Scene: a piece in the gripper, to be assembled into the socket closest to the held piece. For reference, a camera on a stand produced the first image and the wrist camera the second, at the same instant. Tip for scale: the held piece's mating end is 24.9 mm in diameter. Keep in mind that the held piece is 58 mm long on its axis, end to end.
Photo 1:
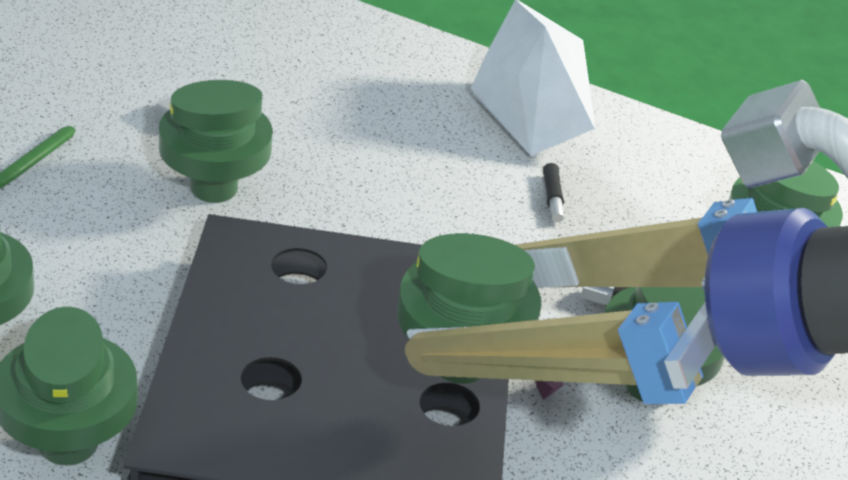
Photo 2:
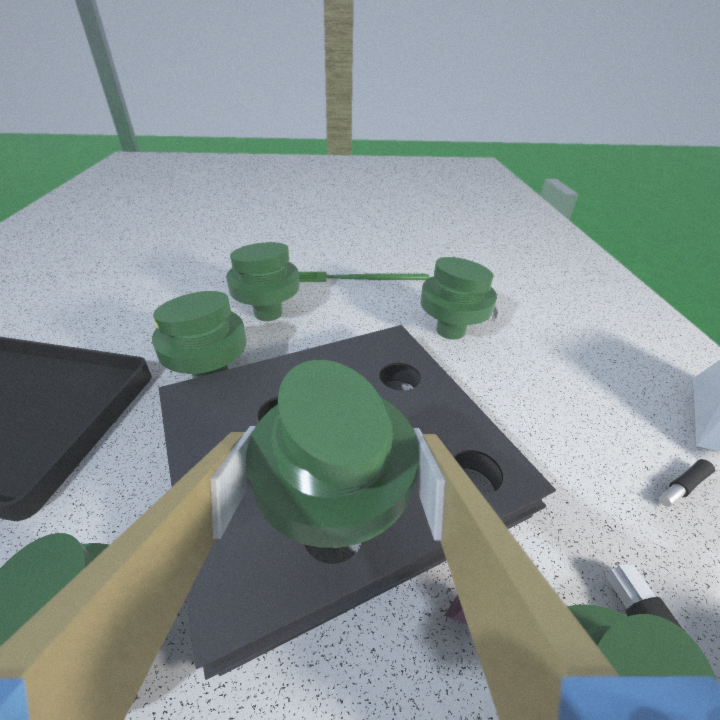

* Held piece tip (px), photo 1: [459, 364]
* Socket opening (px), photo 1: [449, 403]
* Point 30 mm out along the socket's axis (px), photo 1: [458, 352]
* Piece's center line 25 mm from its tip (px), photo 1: [467, 320]
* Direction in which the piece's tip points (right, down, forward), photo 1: [-0.10, 0.77, 0.62]
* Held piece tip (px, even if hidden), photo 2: [335, 506]
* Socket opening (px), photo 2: [333, 532]
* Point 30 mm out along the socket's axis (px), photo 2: [332, 495]
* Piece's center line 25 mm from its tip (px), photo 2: [334, 470]
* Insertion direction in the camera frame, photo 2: [-0.03, 0.77, 0.64]
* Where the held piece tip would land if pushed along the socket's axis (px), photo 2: [336, 535]
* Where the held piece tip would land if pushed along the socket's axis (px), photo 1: [453, 402]

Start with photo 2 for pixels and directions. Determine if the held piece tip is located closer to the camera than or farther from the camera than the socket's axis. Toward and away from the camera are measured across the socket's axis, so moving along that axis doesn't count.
Closer

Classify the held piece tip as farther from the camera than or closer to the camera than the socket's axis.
Closer

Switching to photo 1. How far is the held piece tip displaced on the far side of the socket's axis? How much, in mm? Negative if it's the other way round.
0.9

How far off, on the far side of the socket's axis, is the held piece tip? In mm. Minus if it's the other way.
0.9
